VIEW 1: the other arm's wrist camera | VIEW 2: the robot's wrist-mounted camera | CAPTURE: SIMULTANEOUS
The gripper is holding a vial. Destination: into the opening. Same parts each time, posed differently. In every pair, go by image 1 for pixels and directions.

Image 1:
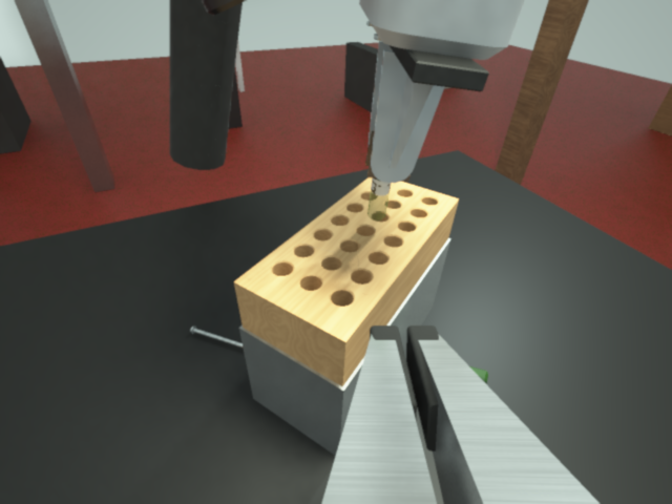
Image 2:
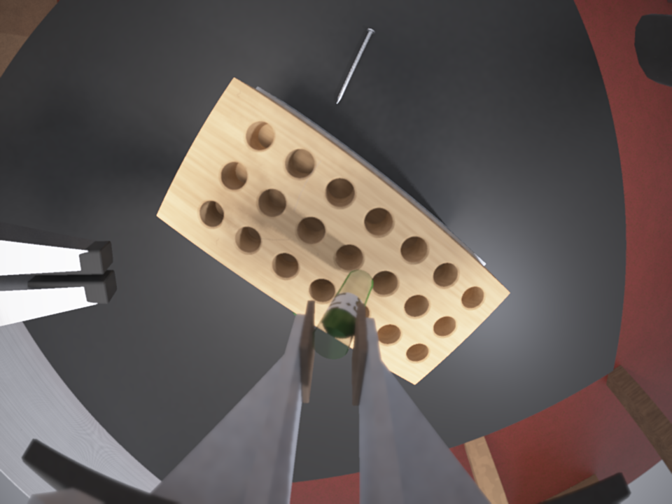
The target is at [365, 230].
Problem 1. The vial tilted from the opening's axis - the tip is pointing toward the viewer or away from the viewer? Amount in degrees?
13° away
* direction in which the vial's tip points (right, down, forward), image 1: [-0.02, 0.62, 0.79]

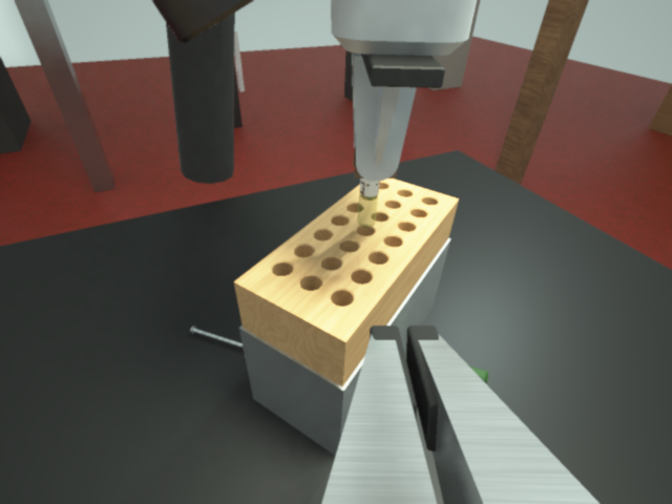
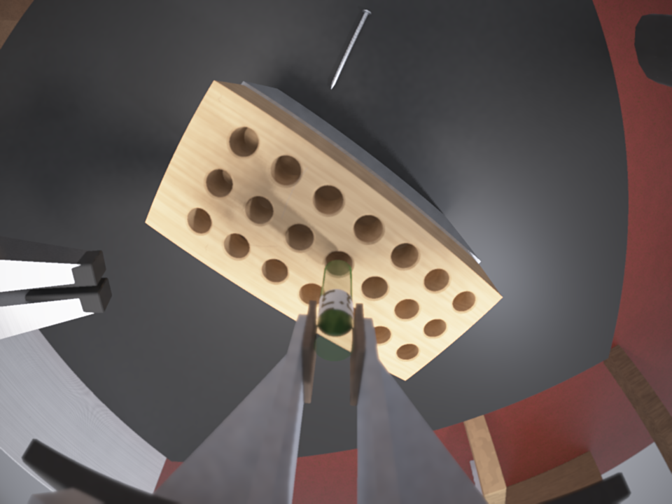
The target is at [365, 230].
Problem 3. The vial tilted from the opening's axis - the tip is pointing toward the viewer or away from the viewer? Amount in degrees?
0°
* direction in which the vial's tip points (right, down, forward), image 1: [-0.03, 0.78, 0.62]
